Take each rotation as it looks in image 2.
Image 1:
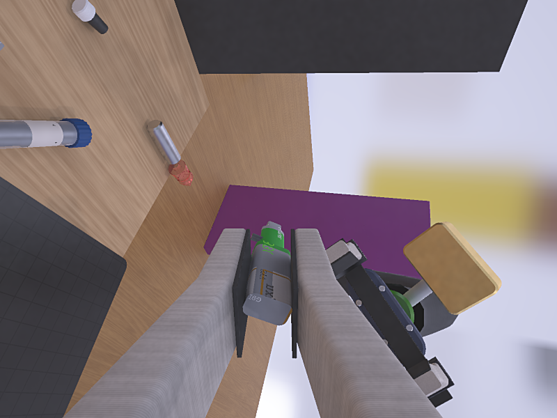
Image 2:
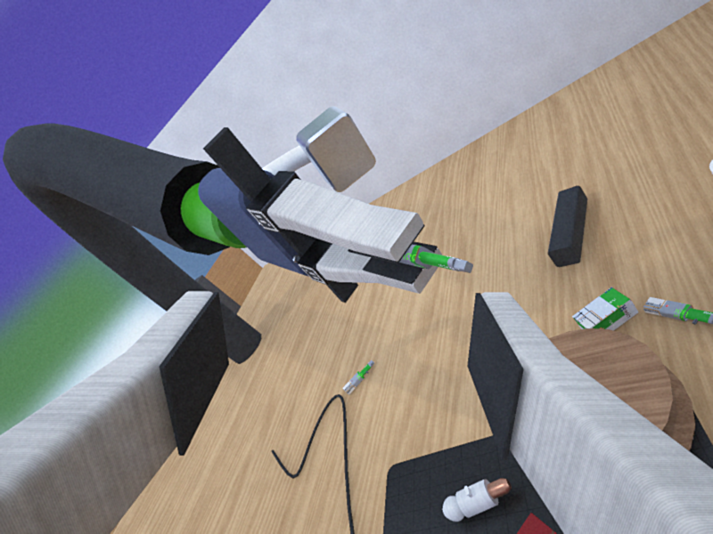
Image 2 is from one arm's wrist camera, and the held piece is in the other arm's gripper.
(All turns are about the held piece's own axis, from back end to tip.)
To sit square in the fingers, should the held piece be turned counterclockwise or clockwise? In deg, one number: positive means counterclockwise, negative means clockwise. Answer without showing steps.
-23
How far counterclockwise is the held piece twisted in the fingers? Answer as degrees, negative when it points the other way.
23
